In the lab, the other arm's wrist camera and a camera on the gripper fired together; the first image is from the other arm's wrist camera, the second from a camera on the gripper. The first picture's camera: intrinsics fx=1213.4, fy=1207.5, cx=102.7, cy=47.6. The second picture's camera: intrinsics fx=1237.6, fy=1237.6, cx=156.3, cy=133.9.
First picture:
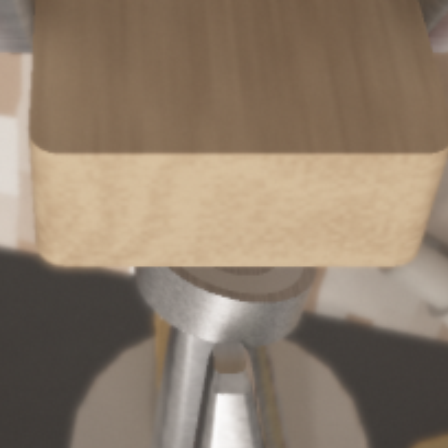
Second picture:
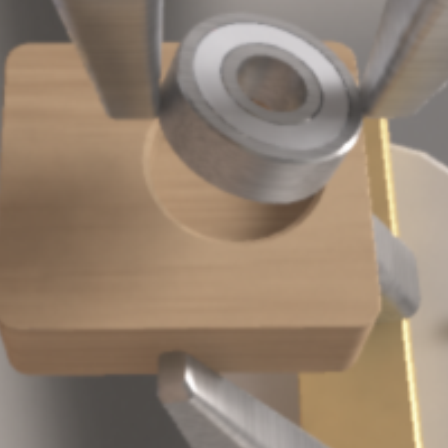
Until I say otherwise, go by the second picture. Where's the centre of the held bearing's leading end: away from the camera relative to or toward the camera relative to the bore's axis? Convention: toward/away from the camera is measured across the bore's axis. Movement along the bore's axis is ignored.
toward

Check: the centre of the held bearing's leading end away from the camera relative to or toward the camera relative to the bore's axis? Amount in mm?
4.5 mm toward

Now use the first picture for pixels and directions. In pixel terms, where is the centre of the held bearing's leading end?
(231, 244)

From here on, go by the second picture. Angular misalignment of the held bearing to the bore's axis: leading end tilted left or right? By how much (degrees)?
14 degrees left

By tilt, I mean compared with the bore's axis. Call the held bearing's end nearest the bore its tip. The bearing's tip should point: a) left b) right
b

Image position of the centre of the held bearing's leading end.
(249, 124)

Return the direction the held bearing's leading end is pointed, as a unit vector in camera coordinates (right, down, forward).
[-0.29, 0.63, 0.72]

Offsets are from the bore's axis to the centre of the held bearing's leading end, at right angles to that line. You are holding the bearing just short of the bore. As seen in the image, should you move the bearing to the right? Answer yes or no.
No

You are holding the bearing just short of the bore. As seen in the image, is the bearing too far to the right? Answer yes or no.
Yes

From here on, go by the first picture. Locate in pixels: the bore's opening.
(197, 144)

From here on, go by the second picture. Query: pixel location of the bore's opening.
(235, 159)

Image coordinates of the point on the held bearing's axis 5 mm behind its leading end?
(267, 92)

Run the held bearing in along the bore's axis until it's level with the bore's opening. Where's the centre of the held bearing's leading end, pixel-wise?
(238, 196)

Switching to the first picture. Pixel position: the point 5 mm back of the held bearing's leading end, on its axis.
(220, 279)

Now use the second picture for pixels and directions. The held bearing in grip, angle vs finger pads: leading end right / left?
left

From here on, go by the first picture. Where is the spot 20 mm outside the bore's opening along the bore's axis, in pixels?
(187, 260)

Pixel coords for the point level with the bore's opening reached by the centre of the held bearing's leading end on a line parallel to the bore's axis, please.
(244, 145)

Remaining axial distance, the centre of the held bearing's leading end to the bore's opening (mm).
16.8 mm

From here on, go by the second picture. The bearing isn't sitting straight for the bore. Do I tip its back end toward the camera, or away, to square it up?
Toward

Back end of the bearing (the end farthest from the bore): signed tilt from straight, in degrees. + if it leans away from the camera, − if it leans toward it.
15°

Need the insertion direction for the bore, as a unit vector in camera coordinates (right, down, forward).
[-0.01, 0.47, 0.88]

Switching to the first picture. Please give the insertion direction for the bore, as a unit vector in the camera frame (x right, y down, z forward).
[0.00, -0.71, -0.70]

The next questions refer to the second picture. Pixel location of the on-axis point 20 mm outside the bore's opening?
(248, 68)

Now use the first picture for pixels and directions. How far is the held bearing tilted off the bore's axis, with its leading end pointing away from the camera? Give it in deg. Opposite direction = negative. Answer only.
+19

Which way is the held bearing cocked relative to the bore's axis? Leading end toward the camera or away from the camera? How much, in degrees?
19 degrees away
